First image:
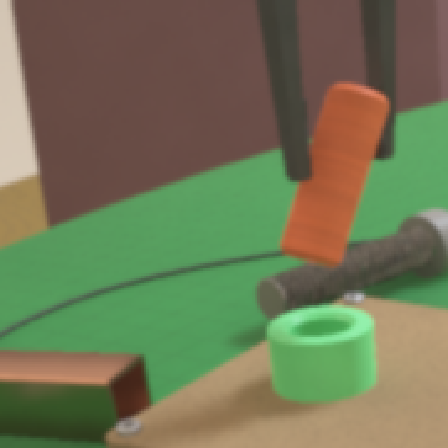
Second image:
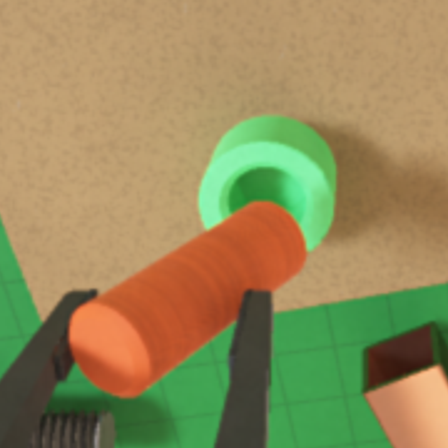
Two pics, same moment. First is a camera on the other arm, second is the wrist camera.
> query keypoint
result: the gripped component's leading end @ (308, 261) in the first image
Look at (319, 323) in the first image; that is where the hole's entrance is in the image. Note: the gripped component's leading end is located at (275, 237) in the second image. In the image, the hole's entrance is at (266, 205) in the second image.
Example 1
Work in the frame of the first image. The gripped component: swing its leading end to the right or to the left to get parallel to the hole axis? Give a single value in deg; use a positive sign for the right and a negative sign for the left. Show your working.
Leading end at (308, 261)
30 mm back along its center line: (344, 144)
If it were straight, that would be at (297, 140)
The difference has a component of 47.2 px to the right
At about 4.31 px/mm, that's 47.2 / 4.31 = 11.0 mm
Its tail end leans asin(11.0 / 30) = 22° that way, so its leading end points to the left
=> 22
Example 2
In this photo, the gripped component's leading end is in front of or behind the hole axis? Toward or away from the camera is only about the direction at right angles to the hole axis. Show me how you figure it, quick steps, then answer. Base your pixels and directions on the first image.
The first image: leading end at (308, 261), hole at (319, 323)
The second image: leading end at (275, 237), hole at (266, 205)
Let g be the gap along the axis, d the offset away from the first image's camera, and s the offset to the right in the first image
s ≈ -1.4 mm
In the first image it looks 15.5 mm out along the axis: 0.94 g + 0.34 d = 15.5
In the second image it looks 5.0 mm out along the axis: 0.43 g + 0.81 d - 0.4 s = 5.0
Solving: g = 18.0 mm, d = -4.0 mm
=> in front
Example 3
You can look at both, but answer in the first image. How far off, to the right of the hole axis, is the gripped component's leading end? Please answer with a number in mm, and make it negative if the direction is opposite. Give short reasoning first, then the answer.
Leading end at (308, 261), hole at (319, 323)
Gap along the axis ≈ 17.9 mm
Pushed straight in, it lands at (314, 329)
Its miss has a component of 5.6 px to the left
Scale that way ≈ 4.06 px/mm
Offset = 5.6 / 4.06 = 1.4 mm
=> -1.4
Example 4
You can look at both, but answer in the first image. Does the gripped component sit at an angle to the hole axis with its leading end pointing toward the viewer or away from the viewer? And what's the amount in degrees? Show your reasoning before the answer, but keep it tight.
If it were straight, the gripped component would be seen about 73° from end-on
It's seen about 93° from end-on
Its tail end leans 93 - 73 = 20° away from the viewer, so its leading end points toward the viewer
=> toward, 20°
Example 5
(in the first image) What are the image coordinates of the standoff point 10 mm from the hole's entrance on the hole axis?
(316, 286)
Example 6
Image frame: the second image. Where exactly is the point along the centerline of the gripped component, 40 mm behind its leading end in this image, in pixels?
(120, 343)
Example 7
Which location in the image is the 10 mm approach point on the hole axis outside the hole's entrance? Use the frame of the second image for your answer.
(260, 228)
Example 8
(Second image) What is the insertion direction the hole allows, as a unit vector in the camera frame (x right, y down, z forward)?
[0.00, -0.41, 0.91]
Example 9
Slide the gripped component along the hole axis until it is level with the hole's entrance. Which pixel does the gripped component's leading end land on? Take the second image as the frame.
(284, 196)
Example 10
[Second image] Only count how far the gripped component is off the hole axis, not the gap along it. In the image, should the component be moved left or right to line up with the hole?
Left
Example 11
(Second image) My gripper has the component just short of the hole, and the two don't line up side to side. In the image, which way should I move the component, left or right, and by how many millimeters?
Left, 3.0 mm
